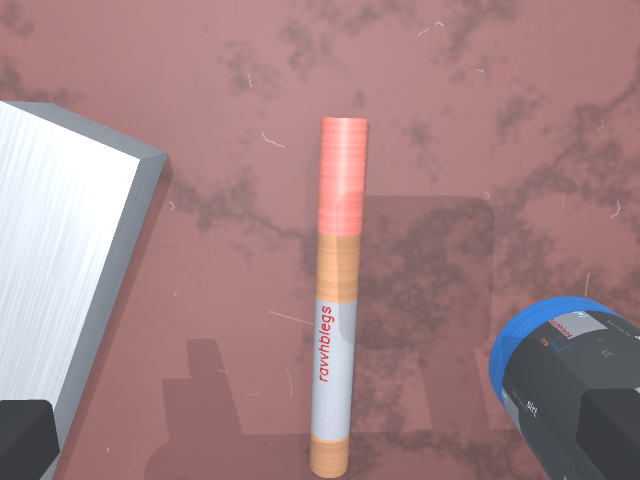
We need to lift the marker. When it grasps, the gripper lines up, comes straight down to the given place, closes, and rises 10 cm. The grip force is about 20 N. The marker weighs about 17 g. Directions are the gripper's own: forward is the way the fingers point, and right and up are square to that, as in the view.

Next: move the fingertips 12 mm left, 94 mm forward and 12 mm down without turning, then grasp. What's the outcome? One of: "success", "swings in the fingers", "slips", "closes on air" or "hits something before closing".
success
